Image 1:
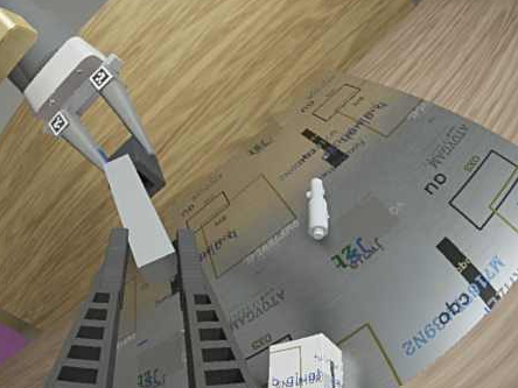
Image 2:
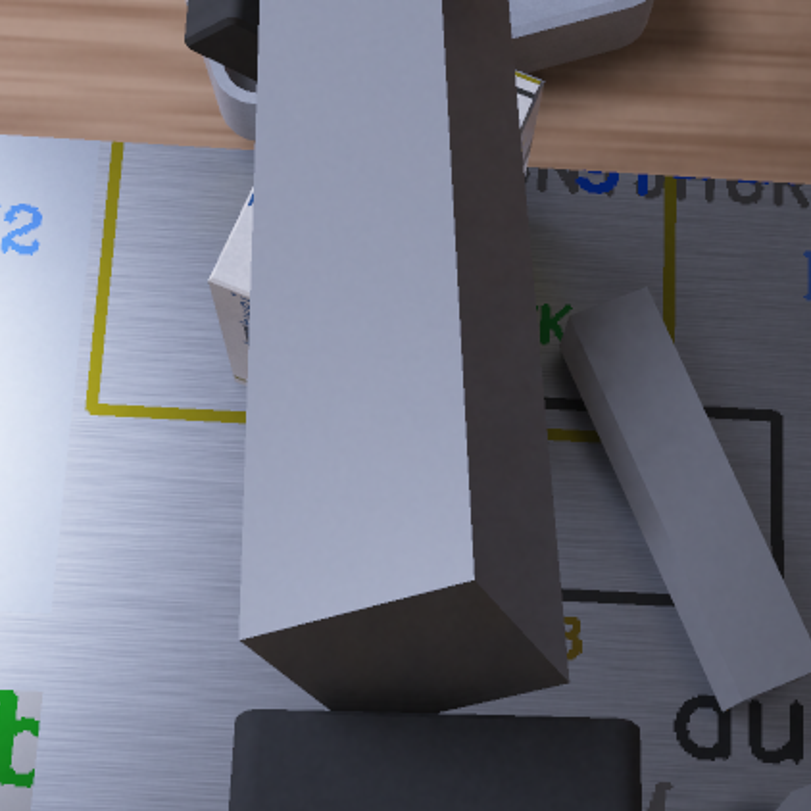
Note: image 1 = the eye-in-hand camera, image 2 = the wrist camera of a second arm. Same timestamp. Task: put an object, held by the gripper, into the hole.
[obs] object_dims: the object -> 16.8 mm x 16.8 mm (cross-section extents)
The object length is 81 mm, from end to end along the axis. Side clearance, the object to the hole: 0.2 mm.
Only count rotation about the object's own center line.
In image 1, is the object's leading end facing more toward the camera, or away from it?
away
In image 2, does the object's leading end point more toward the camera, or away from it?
toward
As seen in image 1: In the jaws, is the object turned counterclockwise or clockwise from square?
counterclockwise
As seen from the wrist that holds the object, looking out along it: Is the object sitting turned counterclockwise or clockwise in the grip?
counterclockwise
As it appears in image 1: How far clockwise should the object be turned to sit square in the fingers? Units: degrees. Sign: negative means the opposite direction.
17.6
